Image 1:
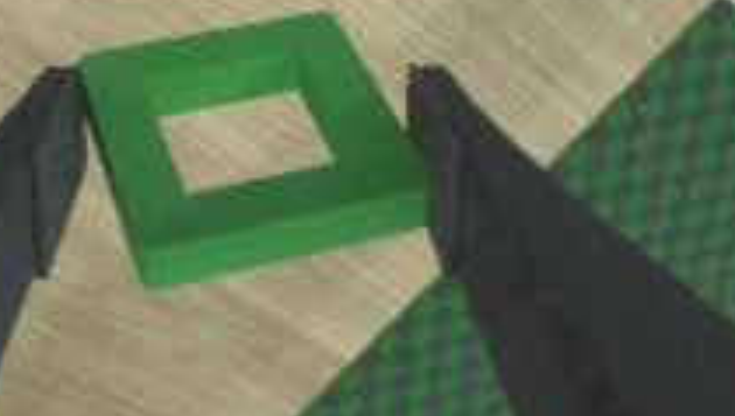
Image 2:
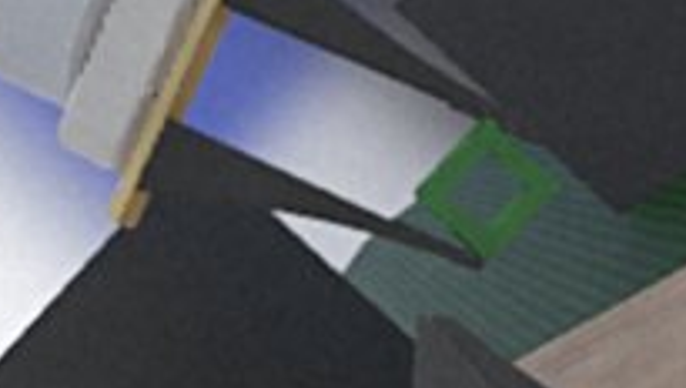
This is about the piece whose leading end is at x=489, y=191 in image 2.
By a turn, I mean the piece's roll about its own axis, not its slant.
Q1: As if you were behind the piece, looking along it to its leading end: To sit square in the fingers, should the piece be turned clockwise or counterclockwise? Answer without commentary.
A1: Clockwise
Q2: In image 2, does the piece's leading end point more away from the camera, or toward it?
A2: Toward
